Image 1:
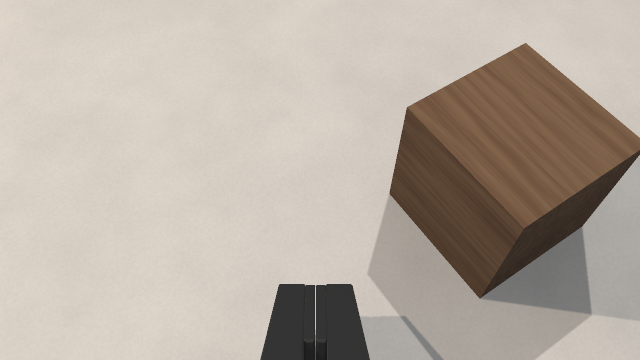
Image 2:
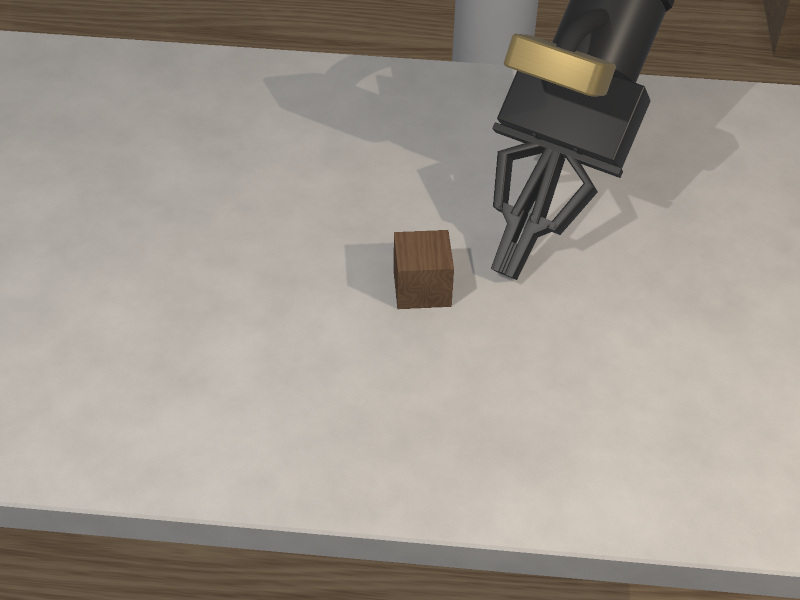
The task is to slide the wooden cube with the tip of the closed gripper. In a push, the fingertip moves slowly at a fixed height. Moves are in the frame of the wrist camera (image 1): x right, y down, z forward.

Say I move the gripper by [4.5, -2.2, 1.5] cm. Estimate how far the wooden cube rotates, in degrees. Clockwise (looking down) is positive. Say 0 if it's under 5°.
-18

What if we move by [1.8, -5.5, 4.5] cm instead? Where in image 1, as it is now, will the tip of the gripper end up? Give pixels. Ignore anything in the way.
[369, 114]
